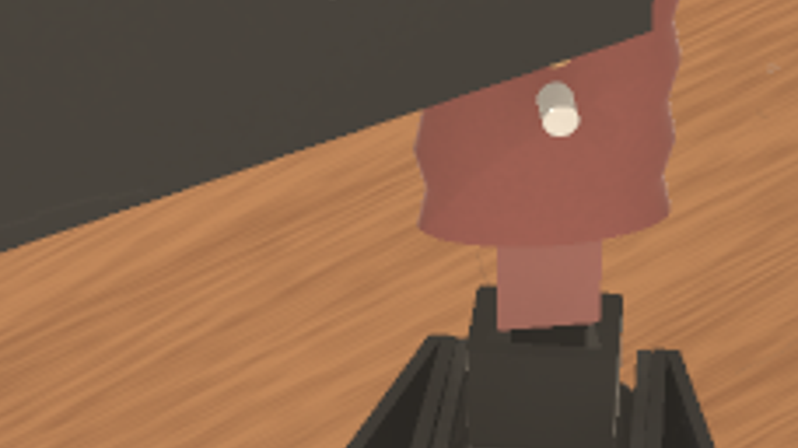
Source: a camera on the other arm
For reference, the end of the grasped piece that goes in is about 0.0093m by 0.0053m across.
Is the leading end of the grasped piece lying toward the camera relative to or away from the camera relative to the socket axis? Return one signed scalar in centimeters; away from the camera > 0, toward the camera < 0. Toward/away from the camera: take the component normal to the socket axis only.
-0.17
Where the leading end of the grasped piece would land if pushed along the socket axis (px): (544, 334)
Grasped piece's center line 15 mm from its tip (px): (546, 175)
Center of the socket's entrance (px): (546, 322)
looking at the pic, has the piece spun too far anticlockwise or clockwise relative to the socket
anticlockwise
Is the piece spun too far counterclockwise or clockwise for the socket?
Counterclockwise
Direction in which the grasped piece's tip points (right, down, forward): [-0.07, 0.77, 0.63]
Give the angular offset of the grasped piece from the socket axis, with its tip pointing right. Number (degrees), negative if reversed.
0.0
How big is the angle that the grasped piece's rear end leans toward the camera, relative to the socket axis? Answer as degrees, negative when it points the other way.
0.0
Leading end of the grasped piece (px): (545, 308)
